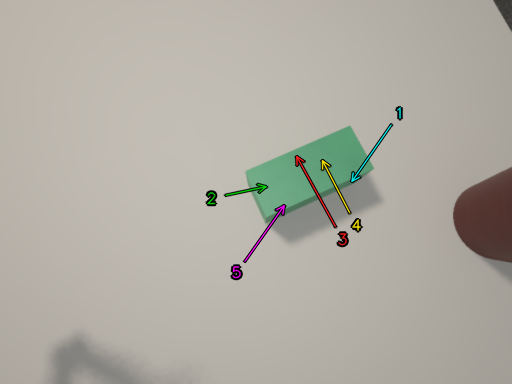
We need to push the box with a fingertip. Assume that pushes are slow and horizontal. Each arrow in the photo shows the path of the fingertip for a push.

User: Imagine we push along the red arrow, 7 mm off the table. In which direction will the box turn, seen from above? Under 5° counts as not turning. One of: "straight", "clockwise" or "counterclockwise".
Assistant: counterclockwise
